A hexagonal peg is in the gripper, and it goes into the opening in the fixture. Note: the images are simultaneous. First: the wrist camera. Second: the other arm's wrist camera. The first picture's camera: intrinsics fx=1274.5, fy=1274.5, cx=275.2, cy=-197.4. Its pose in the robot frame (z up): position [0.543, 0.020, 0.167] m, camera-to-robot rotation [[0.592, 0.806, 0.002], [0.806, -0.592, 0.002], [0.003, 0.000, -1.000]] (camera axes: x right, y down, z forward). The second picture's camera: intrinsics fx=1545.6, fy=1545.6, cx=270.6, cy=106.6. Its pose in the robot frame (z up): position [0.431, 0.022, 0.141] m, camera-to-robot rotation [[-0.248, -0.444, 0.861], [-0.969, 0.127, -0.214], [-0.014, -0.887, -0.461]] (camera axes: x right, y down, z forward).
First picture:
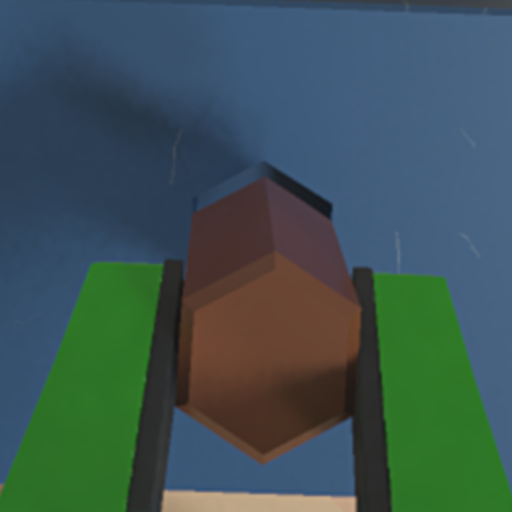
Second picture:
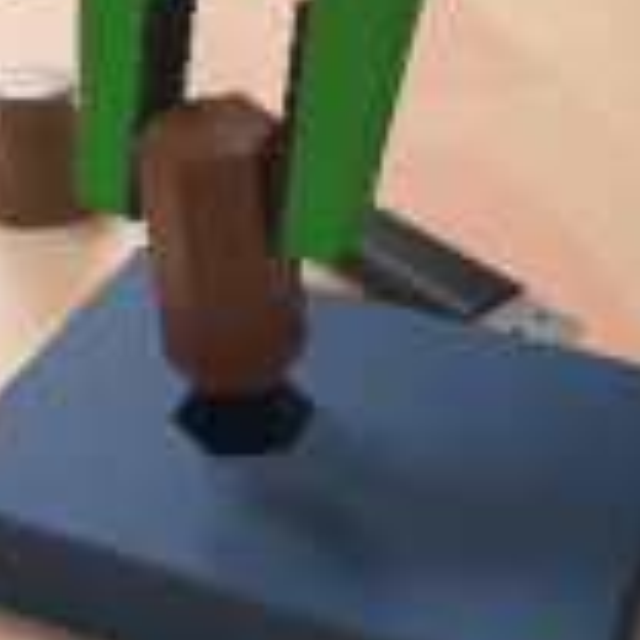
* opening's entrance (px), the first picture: x=260, y=241
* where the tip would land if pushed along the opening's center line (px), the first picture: x=260, y=225
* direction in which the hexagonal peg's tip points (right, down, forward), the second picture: [0.08, 0.85, 0.52]
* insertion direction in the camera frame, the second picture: [0.01, 0.89, 0.46]
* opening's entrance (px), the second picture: x=244, y=412
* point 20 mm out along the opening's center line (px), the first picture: x=259, y=308
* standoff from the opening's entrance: 10.1 mm
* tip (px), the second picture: x=237, y=356
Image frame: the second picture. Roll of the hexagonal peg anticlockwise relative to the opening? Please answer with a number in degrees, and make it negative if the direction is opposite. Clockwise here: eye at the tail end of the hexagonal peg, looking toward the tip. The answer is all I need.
-1
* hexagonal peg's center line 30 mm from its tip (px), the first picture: x=267, y=347
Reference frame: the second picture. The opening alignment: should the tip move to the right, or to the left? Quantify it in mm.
right, 0.7 mm
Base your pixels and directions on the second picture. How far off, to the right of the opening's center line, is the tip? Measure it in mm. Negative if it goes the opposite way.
-0.7
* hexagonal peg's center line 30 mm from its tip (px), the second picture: x=213, y=153
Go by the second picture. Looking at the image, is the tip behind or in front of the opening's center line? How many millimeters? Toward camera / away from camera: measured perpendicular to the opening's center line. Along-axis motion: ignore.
in front, 1.7 mm
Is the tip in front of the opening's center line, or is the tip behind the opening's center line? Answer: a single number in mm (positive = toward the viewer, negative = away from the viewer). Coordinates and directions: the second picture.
+1.7
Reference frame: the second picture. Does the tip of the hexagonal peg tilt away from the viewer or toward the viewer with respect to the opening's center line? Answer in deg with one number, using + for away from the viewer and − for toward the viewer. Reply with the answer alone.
+4
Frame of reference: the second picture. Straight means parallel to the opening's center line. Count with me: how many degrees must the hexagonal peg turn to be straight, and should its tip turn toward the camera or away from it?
4 degrees, toward the camera.
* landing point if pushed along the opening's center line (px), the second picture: x=239, y=421
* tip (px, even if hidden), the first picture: x=259, y=255
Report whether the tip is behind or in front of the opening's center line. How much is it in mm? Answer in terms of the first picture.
in front, 1.9 mm
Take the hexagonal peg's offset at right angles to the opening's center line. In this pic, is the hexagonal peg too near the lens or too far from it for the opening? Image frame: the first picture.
Too near
